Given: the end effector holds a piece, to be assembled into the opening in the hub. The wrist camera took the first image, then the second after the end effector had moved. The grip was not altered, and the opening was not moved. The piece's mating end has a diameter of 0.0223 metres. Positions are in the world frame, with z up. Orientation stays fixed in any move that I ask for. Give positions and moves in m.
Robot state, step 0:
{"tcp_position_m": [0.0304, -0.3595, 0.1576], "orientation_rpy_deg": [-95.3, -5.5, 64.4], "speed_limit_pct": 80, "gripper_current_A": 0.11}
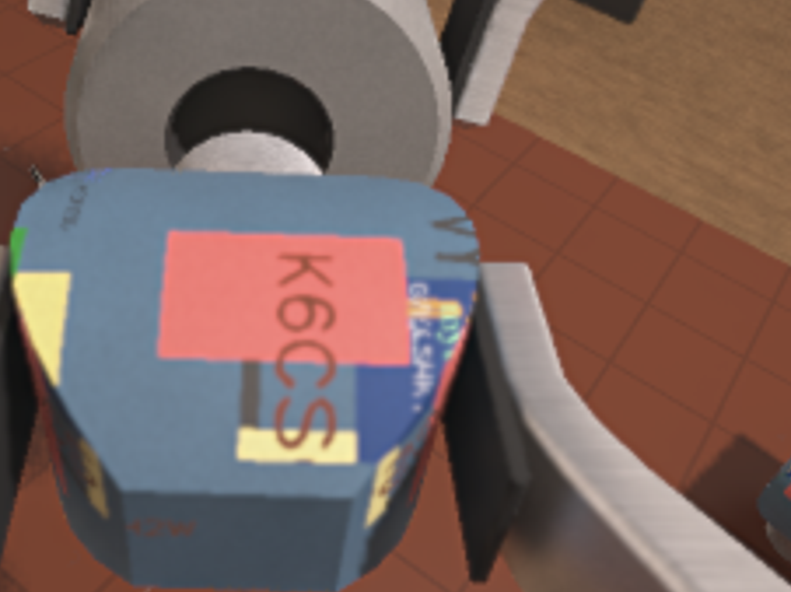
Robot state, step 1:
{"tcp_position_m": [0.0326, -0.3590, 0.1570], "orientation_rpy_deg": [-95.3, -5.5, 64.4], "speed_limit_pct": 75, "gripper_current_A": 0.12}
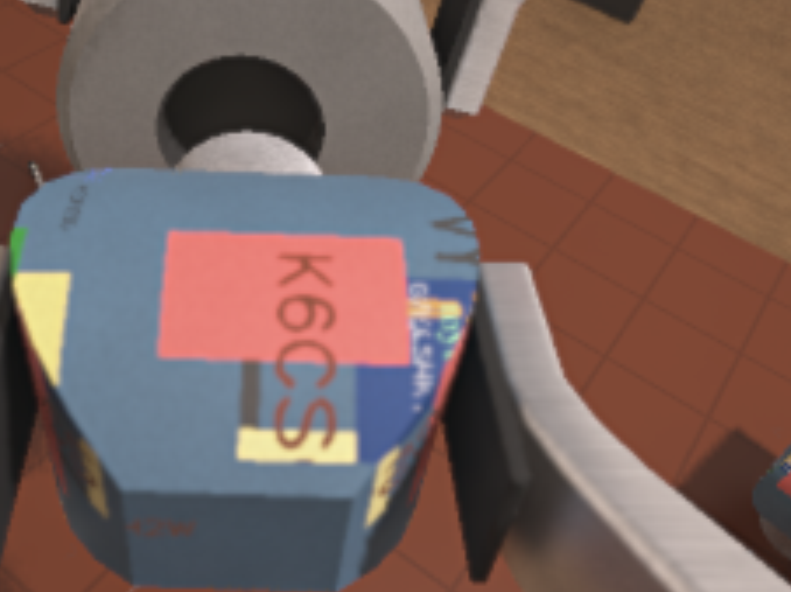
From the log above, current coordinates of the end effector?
[0.0326, -0.3590, 0.1570]
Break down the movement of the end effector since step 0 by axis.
[0.0022, 0.0005, -0.0006]
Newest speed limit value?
75%
